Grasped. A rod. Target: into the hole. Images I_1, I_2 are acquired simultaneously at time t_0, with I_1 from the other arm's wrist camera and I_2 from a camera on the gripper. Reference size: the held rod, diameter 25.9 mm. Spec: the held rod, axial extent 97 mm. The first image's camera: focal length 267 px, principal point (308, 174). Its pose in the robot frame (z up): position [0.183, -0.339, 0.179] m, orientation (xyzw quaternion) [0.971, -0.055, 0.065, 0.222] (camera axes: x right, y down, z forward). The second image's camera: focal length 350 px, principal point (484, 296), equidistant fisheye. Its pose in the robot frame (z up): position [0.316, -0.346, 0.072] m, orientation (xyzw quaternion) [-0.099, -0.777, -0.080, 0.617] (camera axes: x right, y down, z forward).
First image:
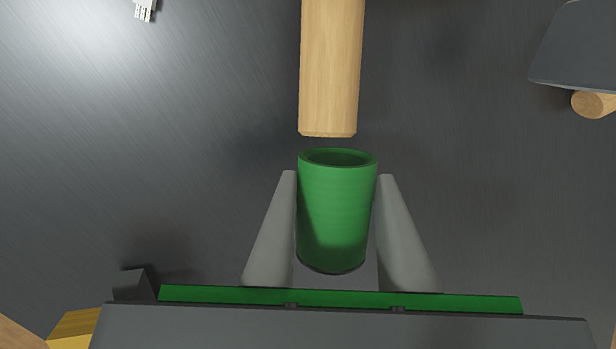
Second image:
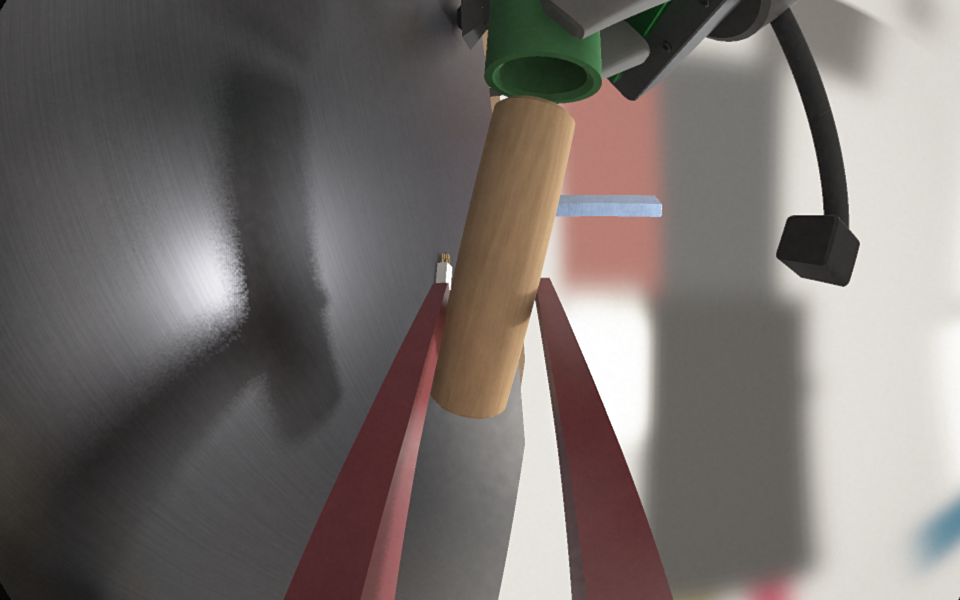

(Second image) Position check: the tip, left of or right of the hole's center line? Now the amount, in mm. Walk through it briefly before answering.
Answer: Tip at (535, 111), hole at (543, 81)
Gap along the axis ≈ 8.5 mm
Pushed straight in, it lands at (536, 88)
Its miss has a component of 6.1 px left
Scale that way ≈ 3.2 px/mm
Offset = 6.1 / 3.2 = 1.9 mm
Answer: Left, 1.9 mm
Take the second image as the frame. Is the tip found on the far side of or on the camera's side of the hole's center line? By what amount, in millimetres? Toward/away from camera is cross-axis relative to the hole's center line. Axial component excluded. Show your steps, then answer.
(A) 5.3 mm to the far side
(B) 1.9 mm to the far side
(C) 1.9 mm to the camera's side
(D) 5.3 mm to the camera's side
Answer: The second image: tip at (535, 111), hole at (543, 81)
The first image: tip at (326, 136), hole at (337, 155)
Let g be the gap along the axis, d the offset away from the second image's camera, and s the offset to the right in the second image
s ≈ -1.9 mm
In the second image it looks 9.9 mm out along the axis: 0.89 g + 0.46 d = 9.9
In the first image it looks -5.5 mm across the axis (right is positive): -0.98 d + 0.18 s = -5.5
Solving: g = 8.4 mm, d = 5.3 mm
Answer: A
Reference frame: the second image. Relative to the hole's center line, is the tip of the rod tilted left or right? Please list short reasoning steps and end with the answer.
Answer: Tip at (535, 111)
50 mm back along its center line: (499, 263)
If it were straight, that would be at (526, 268)
The difference has a component of 26.7 px left
At about 3.29 px/mm, that's 26.7 / 3.29 = 8.1 mm
Its back end leans asin(8.1 / 50) = 9° that way, so its tip points right
Answer: Right
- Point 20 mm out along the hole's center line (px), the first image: (340, 110)
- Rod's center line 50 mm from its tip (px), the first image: (332, 15)
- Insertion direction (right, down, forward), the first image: [-0.04, 0.94, 0.34]
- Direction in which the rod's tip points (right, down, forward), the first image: [-0.04, 0.98, 0.18]
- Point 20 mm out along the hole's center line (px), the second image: (540, 140)
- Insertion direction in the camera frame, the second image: [0.07, -0.99, -0.14]
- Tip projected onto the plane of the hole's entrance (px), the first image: (325, 154)
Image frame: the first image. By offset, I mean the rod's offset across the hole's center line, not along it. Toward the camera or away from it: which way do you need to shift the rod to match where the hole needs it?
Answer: Toward
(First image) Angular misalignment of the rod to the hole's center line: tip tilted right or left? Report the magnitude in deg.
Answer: Right, 1 degree
